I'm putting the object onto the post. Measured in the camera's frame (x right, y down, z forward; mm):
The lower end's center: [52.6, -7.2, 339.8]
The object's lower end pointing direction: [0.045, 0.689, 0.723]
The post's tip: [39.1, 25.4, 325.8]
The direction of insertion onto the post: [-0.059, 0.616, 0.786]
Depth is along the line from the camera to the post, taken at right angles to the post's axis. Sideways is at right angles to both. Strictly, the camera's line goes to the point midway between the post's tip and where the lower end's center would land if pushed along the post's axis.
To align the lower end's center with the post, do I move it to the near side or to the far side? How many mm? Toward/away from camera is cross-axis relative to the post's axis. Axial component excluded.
37 mm to the near side
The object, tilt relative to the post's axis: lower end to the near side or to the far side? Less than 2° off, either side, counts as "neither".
Near side
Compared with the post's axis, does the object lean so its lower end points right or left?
Right
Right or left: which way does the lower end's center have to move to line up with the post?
Left
